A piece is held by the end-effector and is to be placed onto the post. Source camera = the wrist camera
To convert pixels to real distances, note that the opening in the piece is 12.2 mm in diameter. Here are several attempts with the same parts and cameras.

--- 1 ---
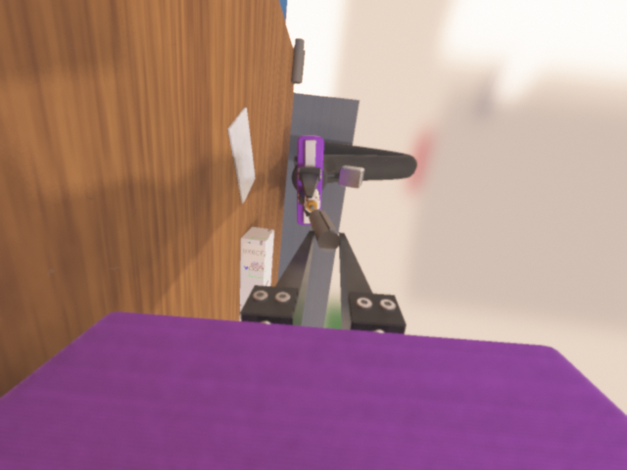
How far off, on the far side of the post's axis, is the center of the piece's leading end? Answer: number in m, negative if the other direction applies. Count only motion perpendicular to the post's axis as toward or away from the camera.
0.0004

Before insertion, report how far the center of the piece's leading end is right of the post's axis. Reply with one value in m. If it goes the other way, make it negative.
0.0045
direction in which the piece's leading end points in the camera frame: [-0.13, -0.36, 0.92]

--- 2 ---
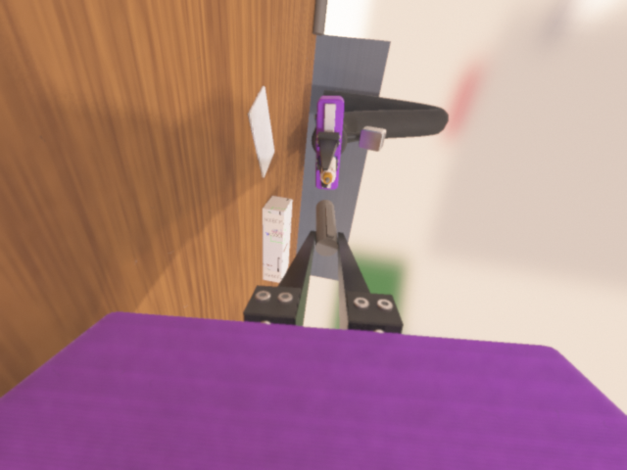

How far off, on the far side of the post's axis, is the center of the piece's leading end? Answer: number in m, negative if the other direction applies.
0.0015

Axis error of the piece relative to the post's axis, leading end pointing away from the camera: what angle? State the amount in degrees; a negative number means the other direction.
-3
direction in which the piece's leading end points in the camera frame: [0.02, -0.59, 0.81]

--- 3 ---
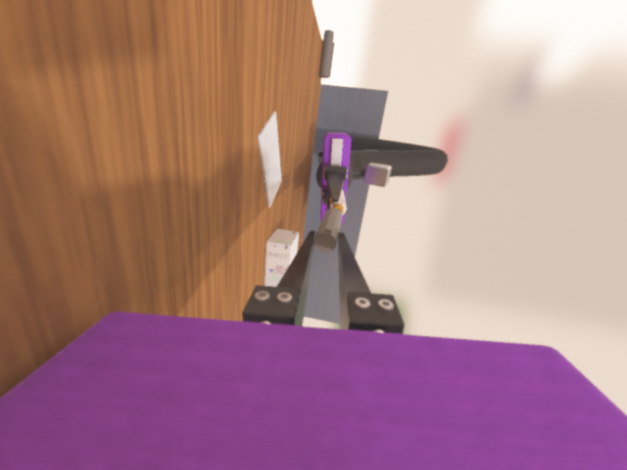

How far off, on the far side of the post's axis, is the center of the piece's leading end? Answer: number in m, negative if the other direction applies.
-0.0054

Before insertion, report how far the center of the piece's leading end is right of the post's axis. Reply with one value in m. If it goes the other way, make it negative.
-0.0048

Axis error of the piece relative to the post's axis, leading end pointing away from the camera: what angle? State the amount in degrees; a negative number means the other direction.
1
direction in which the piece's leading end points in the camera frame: [0.18, -0.39, 0.90]

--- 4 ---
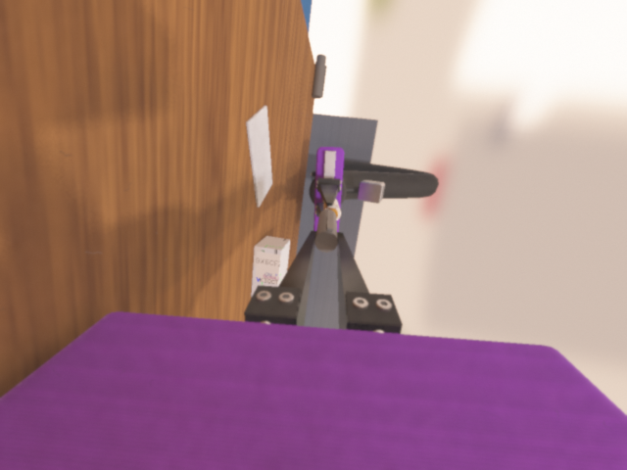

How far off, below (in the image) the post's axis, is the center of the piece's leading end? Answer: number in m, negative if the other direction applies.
-0.0006

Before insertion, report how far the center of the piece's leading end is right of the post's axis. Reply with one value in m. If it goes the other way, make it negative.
-0.0047

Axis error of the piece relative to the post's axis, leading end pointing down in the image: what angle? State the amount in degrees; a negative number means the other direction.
-5
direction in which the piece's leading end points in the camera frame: [0.07, -0.37, 0.93]

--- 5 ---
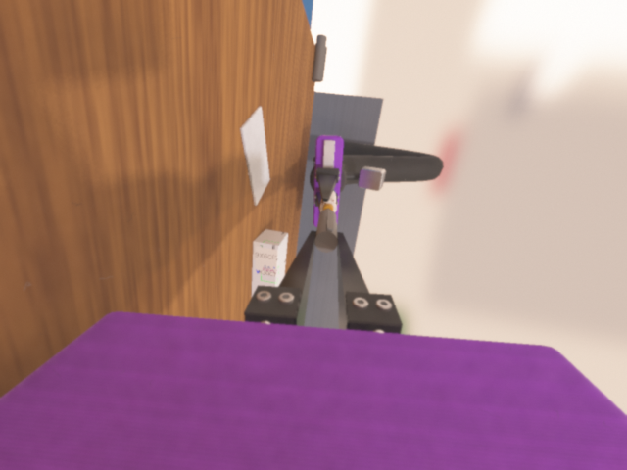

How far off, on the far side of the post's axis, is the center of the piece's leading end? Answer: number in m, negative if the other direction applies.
0.0000

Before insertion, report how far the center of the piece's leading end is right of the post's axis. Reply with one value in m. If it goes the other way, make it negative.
0.0000

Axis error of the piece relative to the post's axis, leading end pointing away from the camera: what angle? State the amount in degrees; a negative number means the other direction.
0
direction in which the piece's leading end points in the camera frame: [0.07, -0.37, 0.93]

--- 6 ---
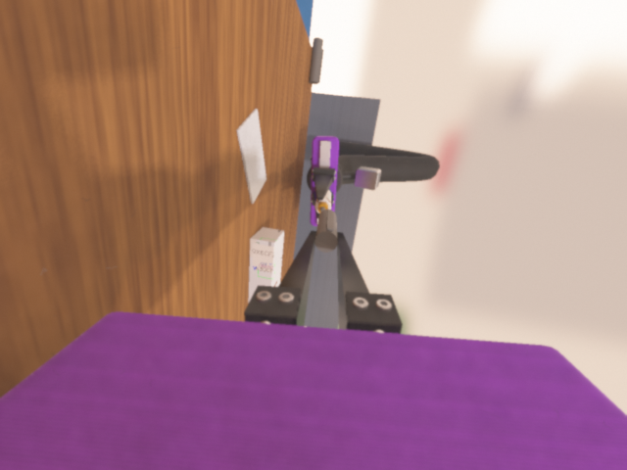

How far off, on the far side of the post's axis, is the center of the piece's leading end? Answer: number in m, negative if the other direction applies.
-0.0012

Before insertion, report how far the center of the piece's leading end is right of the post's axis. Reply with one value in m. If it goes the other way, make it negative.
0.0056

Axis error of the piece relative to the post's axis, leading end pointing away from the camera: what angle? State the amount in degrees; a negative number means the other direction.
0
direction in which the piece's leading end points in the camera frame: [0.07, -0.37, 0.93]

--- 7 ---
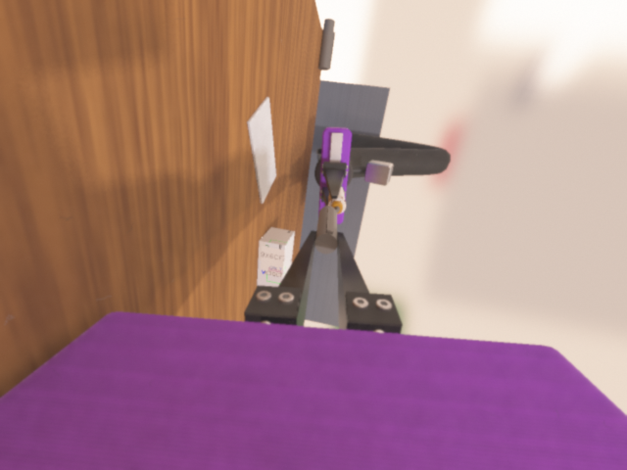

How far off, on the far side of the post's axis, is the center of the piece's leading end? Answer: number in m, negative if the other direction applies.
0.0007

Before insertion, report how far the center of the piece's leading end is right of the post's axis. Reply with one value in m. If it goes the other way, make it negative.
-0.0085

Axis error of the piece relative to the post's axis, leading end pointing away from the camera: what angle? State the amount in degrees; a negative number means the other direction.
-3
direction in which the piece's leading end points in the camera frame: [0.08, -0.44, 0.89]

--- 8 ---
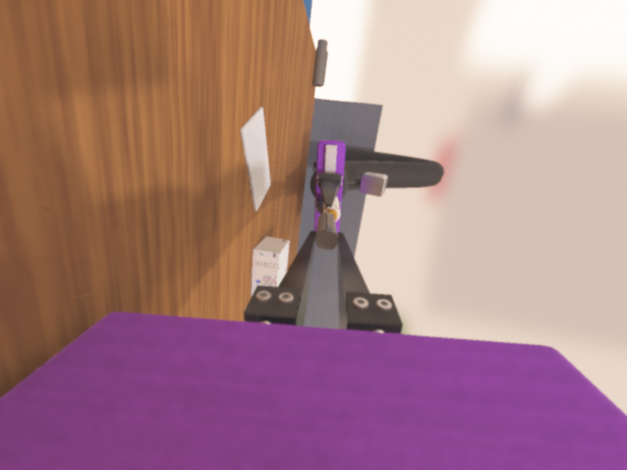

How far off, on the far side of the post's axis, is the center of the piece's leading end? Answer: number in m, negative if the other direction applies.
0.0010

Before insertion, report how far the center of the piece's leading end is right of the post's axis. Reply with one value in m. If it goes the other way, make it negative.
-0.0051

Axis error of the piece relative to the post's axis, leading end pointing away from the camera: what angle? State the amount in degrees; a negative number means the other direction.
3
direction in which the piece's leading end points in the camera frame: [0.04, -0.29, 0.96]
